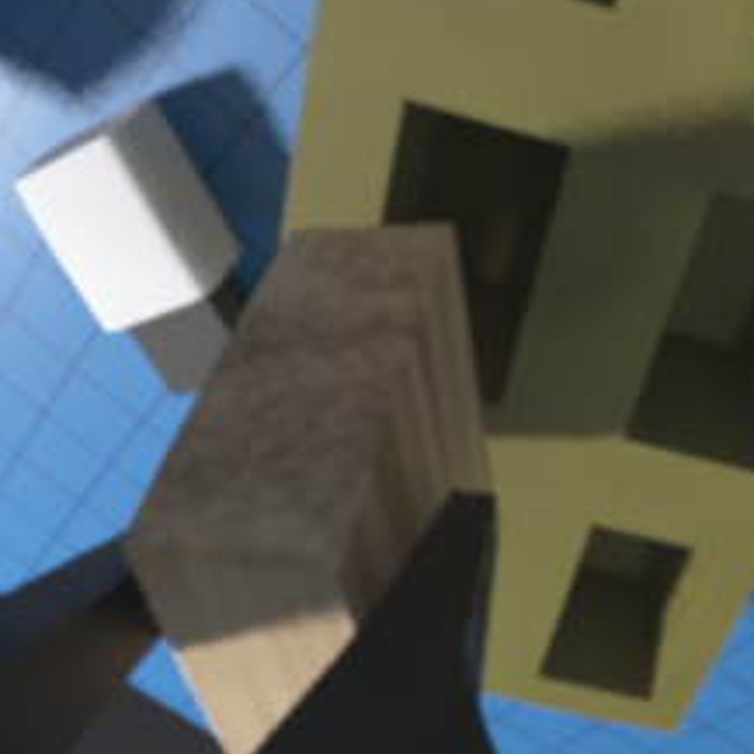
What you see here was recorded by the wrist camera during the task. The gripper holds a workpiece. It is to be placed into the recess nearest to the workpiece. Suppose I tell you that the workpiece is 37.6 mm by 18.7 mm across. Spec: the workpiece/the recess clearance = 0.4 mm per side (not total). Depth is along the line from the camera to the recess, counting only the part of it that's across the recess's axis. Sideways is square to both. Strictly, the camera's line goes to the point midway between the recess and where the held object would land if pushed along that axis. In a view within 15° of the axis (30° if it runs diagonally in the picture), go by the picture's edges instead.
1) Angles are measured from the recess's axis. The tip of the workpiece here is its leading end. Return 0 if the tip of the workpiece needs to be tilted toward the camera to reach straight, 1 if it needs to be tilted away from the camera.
0
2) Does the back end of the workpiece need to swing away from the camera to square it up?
Yes
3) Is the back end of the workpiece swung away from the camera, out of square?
No
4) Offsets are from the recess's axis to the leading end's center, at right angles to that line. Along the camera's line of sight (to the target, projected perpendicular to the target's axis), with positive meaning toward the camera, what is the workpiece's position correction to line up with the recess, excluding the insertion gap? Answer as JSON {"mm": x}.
{"mm": 11.4}
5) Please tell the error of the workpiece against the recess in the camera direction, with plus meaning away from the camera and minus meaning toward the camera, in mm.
+11.4 mm
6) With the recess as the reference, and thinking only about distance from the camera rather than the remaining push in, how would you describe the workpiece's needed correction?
Closer to the camera
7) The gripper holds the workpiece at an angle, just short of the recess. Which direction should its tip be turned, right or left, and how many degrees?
Right, 2 degrees
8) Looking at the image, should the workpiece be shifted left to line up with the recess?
No
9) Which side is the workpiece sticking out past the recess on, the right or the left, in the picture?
left
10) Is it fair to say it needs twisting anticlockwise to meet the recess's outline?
No
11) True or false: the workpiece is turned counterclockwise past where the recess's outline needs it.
True
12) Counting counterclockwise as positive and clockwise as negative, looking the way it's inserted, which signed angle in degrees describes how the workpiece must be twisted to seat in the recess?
-18°
